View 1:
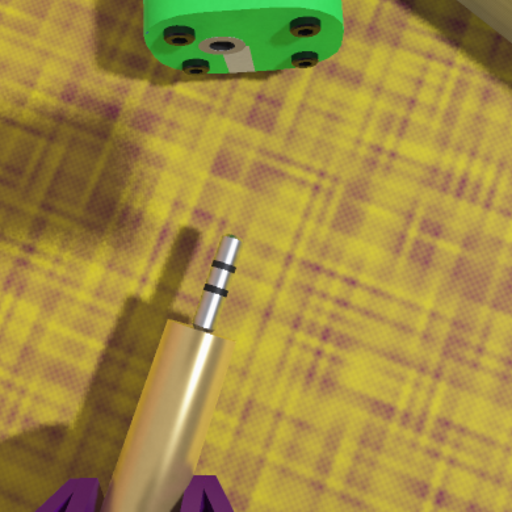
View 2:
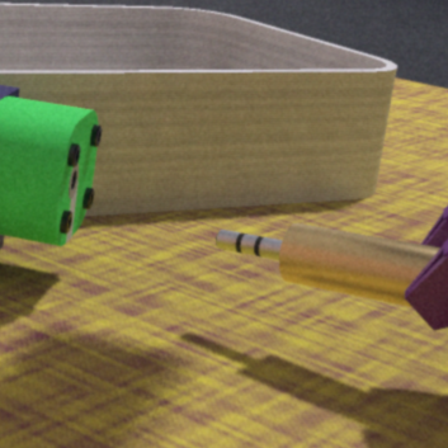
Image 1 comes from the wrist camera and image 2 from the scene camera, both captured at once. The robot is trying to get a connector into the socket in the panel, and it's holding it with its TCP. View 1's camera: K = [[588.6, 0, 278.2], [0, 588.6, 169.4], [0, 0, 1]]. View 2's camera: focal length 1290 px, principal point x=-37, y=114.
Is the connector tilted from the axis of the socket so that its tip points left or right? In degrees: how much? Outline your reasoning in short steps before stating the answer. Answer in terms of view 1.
Tip at x=234, y=236
30 mm back along its center line: x=162, y=448
If it were straight, that would be at x=243, y=453
The difference has a component of 79.9 px left
At about 7.4 px/mm, that's 79.9 / 7.4 = 10.8 mm
Its tail end leans asin(10.8 / 30) = 21° that way, so its tip points right
Final answer: Right, 21°
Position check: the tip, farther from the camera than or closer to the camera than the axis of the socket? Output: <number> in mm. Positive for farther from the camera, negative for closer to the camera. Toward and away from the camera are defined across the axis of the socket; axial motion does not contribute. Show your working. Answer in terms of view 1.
View 1: tip at x=234, y=236, socket at x=222, y=45
View 2: tip at x=218, y=238, socket at x=73, y=180
Let g be the gap along the axis, d the offset away from view 1's camera, and s the offset to the right in view 1
s ≈ 0.6 mm
In view 1 it looks 27.5 mm out along the axis: 0.93 g + 0.37 d = 27.5
In view 2 it looks 5.6 mm across the axis (down is positive): 0.99 d - 0.16 s = 5.6
Solving: g = 27.3 mm, d = 5.8 mm
Final answer: 5.8
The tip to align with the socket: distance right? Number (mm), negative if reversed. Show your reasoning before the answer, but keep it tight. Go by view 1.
Tip at x=234, y=236, socket at x=222, y=45
Gap along the axis ≈ 27.3 mm
Pushed straight in, it lands at x=226, y=59
Its miss has a component of 3.9 px right
Scale that way ≈ 6.69 px/mm
Offset = 3.9 / 6.69 = 0.6 mm
Final answer: -0.6
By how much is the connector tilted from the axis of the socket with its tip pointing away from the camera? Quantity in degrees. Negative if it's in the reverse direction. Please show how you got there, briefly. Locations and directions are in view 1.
If it were straight, the connector would be seen about 87° from end-on
It's seen about 83° from end-on
Its tail end leans 87 - 83 = 4° closer to the camera, so its tip points farther from the camera
Final answer: 4
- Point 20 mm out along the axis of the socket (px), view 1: x=227, y=181
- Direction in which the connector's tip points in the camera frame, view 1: [0.30, -0.92, 0.25]
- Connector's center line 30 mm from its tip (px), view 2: x=384, y=269
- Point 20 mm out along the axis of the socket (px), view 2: x=182, y=200
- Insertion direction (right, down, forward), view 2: [-0.94, -0.16, 0.30]
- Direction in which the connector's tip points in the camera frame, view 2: [-0.77, -0.11, 0.63]
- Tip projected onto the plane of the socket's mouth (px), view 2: x=70, y=210
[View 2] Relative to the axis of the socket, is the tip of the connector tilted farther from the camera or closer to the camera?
Farther
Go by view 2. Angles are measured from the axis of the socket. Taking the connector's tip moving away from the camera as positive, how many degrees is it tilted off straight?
21°
